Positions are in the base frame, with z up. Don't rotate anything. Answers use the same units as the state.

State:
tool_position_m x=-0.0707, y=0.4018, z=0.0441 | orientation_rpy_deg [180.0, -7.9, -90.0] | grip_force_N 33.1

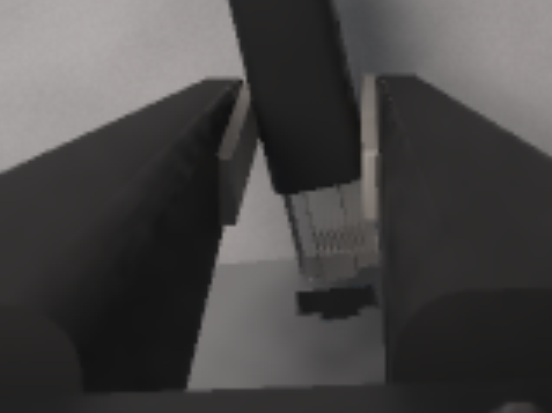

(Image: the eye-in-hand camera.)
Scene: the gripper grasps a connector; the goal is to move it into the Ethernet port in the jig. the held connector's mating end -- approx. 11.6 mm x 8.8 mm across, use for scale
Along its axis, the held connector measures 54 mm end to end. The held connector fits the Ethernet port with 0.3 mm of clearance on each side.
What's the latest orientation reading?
[180.0, -7.9, -90.0]
